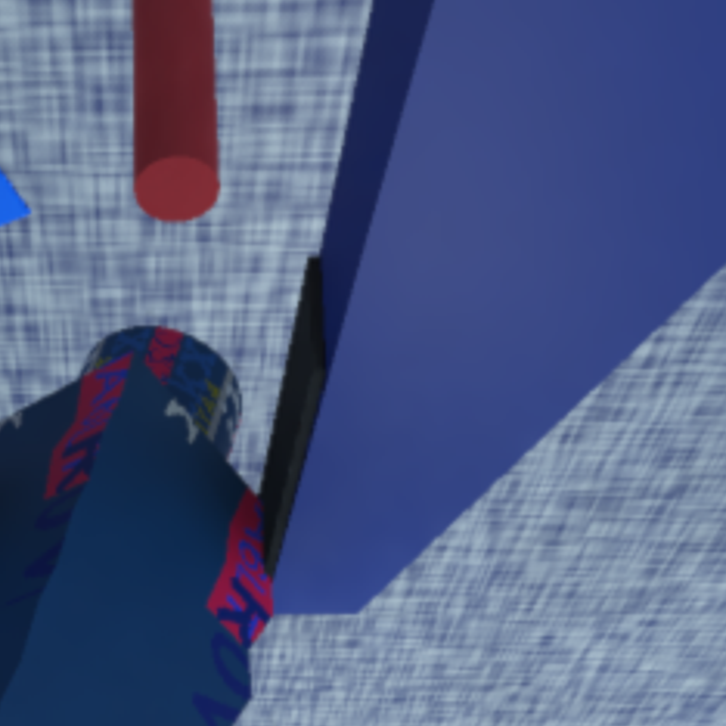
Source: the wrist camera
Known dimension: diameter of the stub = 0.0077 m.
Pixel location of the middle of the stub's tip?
[176, 190]

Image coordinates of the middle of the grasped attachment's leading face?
[161, 393]

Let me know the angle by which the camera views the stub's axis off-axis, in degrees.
45°

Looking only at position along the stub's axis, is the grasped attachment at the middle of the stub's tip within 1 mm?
no

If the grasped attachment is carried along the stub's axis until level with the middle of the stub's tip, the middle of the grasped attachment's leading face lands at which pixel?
[157, 141]

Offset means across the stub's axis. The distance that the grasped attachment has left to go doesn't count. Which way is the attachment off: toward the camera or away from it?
Toward the camera, 6 mm.

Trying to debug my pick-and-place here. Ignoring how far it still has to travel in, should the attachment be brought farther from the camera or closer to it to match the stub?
Farther

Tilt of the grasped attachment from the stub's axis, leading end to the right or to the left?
right

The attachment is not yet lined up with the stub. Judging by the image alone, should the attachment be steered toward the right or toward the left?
Toward the right

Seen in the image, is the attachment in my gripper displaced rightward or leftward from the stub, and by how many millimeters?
Leftward, 2 mm

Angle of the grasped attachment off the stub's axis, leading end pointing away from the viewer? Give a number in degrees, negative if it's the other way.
12

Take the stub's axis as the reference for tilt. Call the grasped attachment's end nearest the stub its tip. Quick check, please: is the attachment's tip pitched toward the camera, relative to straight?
No
